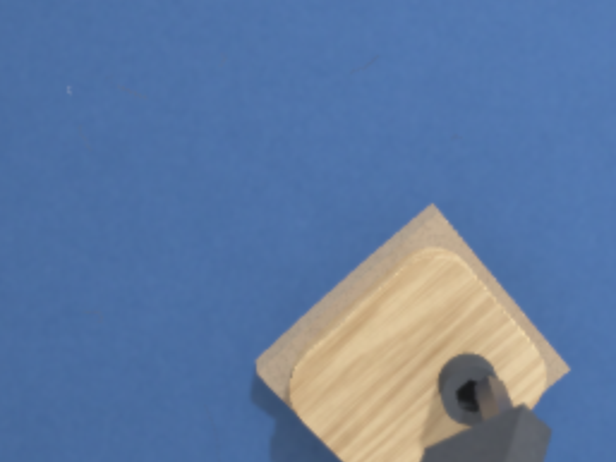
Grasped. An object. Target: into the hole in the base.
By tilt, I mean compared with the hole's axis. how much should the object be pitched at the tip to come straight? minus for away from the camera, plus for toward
+4°
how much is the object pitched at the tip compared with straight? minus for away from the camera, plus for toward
-4°
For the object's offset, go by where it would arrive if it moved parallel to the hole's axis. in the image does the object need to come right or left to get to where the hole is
left
